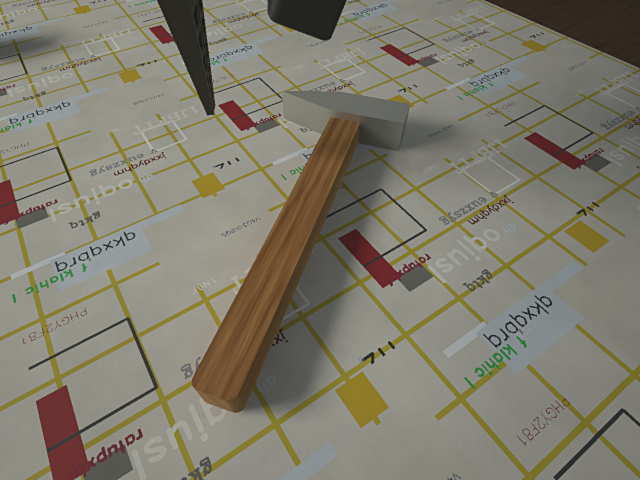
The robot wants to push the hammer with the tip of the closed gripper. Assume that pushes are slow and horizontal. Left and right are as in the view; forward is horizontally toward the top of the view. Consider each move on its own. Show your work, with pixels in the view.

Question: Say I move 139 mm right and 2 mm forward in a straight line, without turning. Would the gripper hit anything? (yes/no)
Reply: Path of the gripper's tip: [211, 109] to [422, 106]
Height above the table: 53 mm to 53 mm
Nothing is in the way.
Answer: no

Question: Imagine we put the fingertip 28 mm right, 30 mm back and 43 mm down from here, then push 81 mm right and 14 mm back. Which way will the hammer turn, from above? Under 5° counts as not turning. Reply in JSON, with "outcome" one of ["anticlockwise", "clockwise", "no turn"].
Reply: Center of mass: [347, 129]
Path: [257, 188] to [376, 201]
Looking along the push, its line passes 73 mm right of the center of mass.
Pushing on the right turns it counterclockwise.
Answer: {"outcome": "anticlockwise"}

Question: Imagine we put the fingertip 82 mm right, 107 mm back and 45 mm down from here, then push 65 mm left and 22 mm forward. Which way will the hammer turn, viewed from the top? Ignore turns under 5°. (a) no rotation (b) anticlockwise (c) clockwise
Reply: Center of mass: [347, 129]
Path: [339, 284] to [232, 255]
Looking along the push, its line passes 136 mm left of the center of mass.
Pushing on the left turns it clockwise.
Answer: c

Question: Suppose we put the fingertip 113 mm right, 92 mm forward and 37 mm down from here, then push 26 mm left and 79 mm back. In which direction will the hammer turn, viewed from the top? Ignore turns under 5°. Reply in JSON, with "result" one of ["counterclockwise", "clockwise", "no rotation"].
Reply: Center of mass: [347, 129]
Path: [367, 84] to [340, 142]
The line of the push goes through the center of mass.
That leaves almost no lever to turn it.
Answer: {"result": "no rotation"}
